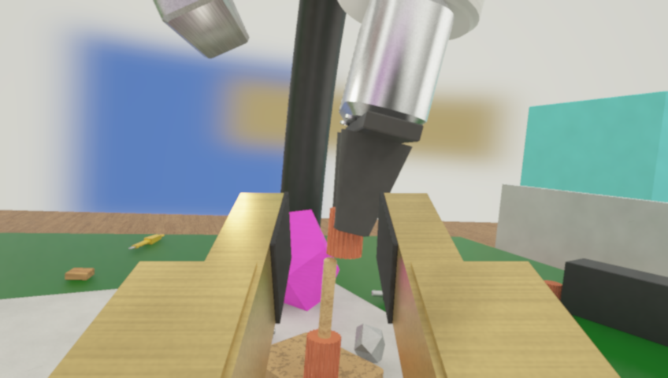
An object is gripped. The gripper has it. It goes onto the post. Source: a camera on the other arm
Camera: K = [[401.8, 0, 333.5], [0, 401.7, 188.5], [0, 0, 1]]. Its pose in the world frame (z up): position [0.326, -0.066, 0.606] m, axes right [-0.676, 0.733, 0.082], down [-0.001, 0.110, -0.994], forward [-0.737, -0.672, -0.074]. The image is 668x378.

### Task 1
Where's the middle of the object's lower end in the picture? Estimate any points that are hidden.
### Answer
[343, 254]
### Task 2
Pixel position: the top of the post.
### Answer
[330, 258]
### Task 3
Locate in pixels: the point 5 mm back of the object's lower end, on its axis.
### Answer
[344, 243]
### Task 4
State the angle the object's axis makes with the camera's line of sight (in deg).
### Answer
77
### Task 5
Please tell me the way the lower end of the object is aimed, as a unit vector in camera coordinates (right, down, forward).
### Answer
[-0.08, 0.99, 0.07]
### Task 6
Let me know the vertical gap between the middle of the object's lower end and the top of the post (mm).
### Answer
2.1
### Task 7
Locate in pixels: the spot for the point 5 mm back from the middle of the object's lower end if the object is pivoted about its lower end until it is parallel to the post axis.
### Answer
[344, 243]
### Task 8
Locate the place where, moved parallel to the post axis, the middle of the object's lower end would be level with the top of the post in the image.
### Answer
[343, 259]
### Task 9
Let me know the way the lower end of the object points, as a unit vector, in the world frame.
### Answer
[0.00, 0.00, -1.00]
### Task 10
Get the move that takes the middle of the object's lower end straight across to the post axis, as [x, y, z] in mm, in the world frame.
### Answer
[4.4, -4.1, 0.0]
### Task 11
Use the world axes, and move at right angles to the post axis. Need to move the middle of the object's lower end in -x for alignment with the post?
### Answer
no
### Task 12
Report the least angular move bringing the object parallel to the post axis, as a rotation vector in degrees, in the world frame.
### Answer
[0, 0, 0]
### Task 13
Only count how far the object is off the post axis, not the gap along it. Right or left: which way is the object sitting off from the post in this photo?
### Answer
right
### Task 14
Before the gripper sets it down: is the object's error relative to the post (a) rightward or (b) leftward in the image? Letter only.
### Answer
a
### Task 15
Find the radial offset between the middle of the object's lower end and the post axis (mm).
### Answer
6.0
